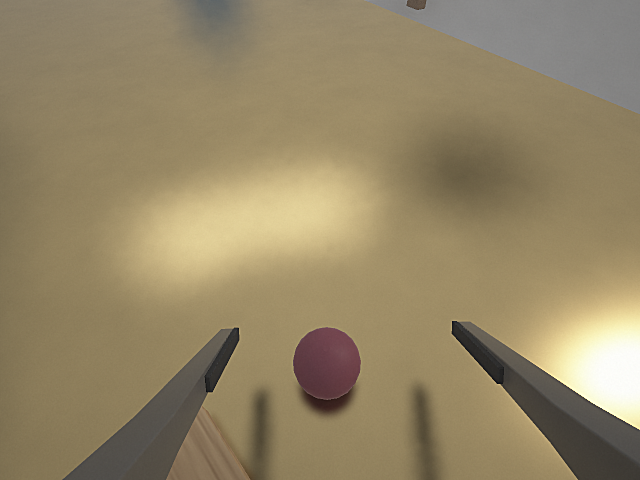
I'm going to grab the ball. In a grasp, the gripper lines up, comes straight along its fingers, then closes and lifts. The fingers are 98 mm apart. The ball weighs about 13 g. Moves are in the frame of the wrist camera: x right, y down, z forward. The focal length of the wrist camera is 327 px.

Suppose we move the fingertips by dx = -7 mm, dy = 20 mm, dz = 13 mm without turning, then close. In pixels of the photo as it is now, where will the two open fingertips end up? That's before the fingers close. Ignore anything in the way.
(232, 365) and (427, 360)

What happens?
It's held firmly, and lifts cleanly.

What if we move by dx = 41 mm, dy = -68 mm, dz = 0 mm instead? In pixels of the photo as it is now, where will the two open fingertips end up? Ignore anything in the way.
(327, 186) and (539, 179)

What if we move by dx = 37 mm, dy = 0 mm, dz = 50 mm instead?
(318, 310) and (478, 305)
